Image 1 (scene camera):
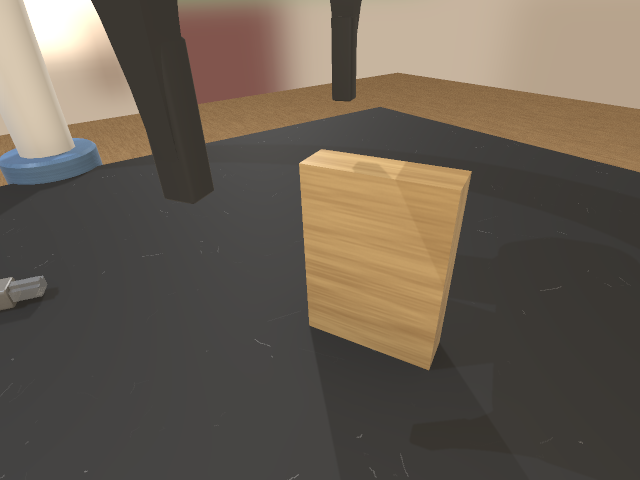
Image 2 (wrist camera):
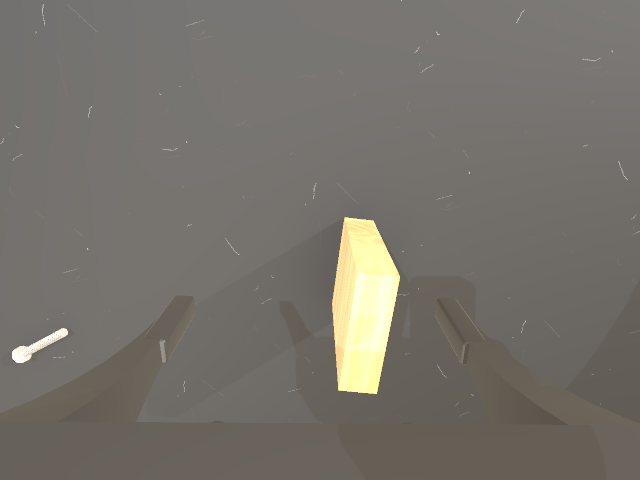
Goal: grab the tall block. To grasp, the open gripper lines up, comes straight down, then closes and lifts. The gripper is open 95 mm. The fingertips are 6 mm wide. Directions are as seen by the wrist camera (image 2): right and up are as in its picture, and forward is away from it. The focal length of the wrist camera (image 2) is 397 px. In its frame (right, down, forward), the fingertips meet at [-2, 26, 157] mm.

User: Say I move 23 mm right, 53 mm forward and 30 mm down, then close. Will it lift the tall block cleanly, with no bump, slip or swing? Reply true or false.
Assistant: true
